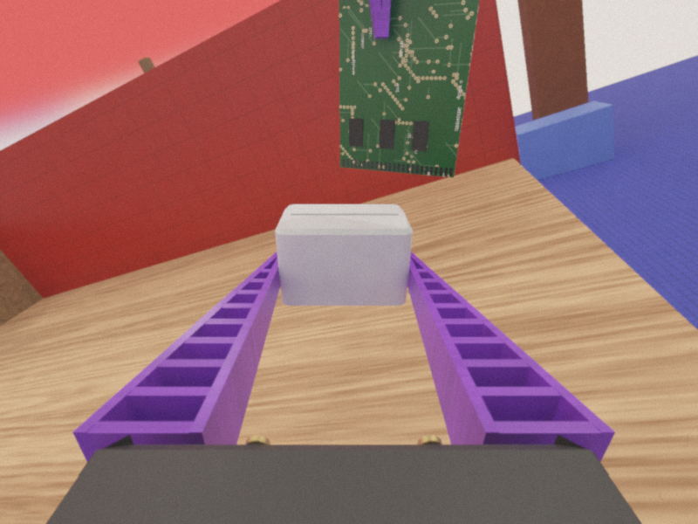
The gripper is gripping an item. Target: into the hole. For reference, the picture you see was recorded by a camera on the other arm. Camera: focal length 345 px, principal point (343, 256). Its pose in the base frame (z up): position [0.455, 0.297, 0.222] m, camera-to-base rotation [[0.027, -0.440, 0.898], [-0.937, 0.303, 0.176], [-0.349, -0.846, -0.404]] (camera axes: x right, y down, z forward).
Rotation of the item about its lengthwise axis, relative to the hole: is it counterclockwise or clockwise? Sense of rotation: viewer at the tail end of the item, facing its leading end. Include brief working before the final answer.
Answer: Across its leading end, its midline runs from (341, 167) to (452, 177)
Matched to the hole, that would run from (337, 171) to (450, 171)
So it's rolled about 23° clockwise
Final answer: Clockwise
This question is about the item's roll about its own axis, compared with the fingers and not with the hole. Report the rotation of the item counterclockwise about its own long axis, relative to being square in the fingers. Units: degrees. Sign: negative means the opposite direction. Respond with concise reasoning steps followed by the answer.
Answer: Across its leading end, its midline runs from (341, 167) to (452, 177)
Square in the fingers, that would run from (337, 172) to (449, 171)
So it's rolled about 25° clockwise
Final answer: -25
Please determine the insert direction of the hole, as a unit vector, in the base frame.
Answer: [0.01, 0.35, -0.94]
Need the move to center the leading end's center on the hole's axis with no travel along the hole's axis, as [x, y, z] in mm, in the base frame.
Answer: [4.6, 20.5, 7.7]
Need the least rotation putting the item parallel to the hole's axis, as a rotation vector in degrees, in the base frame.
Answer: [0, 0, 0]
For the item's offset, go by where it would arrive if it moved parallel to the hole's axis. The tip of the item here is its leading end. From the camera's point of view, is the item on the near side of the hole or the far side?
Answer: The near side.
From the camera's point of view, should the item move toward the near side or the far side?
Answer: Toward the far side.
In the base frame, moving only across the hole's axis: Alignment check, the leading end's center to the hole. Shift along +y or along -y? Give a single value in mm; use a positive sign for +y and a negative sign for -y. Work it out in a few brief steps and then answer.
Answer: Move right ≈ -22.1 mm, along [-0.05, -0.94, -0.35]
Move farther from the camera ≈ 3.6 mm, along [1.00, -0.04, -0.01]
y: -22.1 × -0.94 + 3.6 × -0.04 = 20.6 mm
Final answer: +20.6
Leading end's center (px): (393, 171)
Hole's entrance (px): (344, 214)
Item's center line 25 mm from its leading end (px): (397, 110)
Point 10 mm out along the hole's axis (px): (344, 193)
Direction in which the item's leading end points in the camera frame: [0.00, 0.89, 0.45]
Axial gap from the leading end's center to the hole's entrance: 21.4 mm
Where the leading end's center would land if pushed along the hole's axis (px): (390, 217)
